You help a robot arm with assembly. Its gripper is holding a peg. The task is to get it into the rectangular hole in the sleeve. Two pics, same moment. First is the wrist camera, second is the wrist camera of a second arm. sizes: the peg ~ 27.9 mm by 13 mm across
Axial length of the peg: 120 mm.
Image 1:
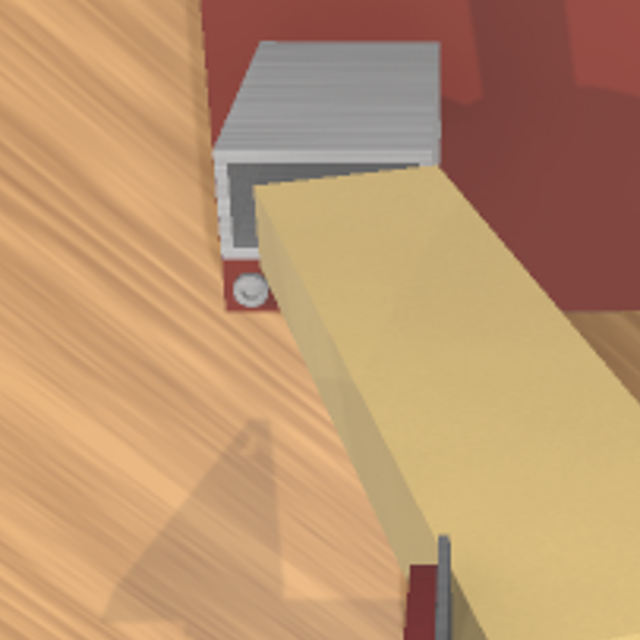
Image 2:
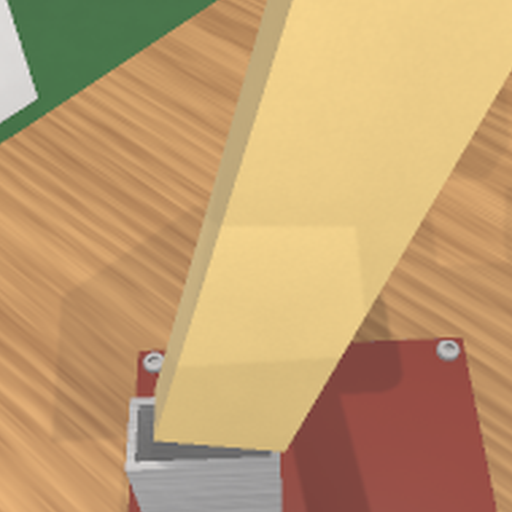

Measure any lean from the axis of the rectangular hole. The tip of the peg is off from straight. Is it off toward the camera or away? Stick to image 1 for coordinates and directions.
away
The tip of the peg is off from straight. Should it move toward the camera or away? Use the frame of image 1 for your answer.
toward
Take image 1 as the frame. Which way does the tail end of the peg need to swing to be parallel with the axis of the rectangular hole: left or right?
Left
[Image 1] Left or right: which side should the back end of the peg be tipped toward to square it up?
Left
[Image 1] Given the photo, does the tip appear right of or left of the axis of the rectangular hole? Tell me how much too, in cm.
Right, 0.38 cm
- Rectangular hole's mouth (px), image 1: (325, 205)
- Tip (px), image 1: (349, 215)
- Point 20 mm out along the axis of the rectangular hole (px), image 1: (313, 257)
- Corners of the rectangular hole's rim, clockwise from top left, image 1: (226, 162), (419, 162), (421, 247), (233, 247)
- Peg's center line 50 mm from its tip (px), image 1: (437, 353)
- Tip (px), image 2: (219, 419)
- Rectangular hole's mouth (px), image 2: (203, 430)
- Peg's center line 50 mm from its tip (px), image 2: (285, 268)
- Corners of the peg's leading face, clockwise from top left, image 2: (155, 387), (281, 400), (284, 452), (153, 440)
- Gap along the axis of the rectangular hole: 0.42 cm
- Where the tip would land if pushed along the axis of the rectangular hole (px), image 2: (221, 429)
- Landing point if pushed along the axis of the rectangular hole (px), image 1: (351, 205)
